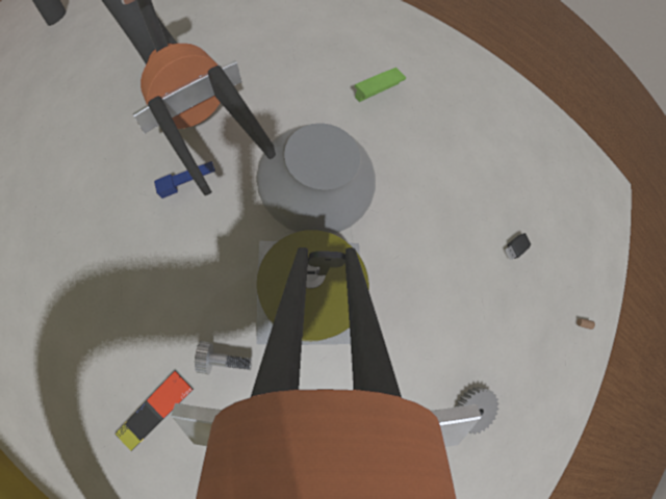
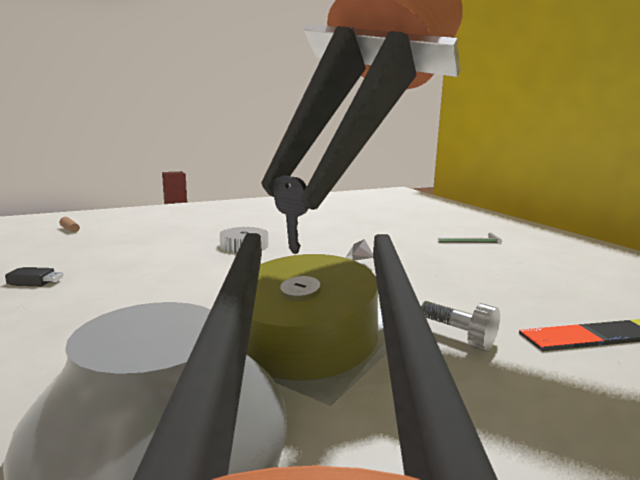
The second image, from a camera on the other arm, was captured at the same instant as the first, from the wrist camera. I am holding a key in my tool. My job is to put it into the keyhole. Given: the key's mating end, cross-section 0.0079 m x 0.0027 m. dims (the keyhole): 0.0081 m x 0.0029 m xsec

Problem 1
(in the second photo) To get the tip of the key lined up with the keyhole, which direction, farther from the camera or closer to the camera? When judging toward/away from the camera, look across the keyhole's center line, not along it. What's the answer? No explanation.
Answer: closer
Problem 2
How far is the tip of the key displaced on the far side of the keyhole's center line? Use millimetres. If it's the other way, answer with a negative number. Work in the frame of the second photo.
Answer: +7.8
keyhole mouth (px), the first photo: (310, 272)
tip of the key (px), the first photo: (320, 274)
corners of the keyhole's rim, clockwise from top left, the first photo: (305, 270), (315, 271), (315, 274), (305, 274)
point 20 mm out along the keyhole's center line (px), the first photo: (312, 265)
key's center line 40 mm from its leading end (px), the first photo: (327, 257)
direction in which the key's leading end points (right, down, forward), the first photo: [-0.14, 0.32, 0.94]
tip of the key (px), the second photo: (295, 253)
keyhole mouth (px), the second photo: (300, 285)
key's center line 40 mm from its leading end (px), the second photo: (290, 188)
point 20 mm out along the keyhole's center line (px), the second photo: (297, 254)
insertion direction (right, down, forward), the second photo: [0.06, 0.92, 0.39]
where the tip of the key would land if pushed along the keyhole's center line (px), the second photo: (298, 279)
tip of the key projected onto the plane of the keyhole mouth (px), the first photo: (317, 279)
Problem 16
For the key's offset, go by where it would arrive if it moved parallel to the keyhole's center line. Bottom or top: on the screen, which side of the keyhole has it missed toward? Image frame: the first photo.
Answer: bottom
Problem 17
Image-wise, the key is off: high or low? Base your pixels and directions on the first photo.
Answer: Low
